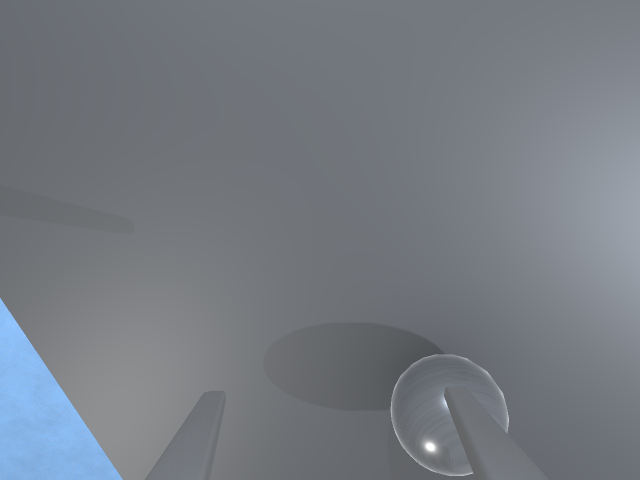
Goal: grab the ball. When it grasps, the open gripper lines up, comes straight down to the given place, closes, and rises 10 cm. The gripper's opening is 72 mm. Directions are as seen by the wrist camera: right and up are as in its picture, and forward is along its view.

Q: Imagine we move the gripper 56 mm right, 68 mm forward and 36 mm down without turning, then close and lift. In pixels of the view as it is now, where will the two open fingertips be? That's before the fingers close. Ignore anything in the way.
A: (373, 421) and (520, 418)

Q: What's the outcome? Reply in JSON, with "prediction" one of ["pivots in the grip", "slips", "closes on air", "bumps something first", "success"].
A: {"prediction": "success"}
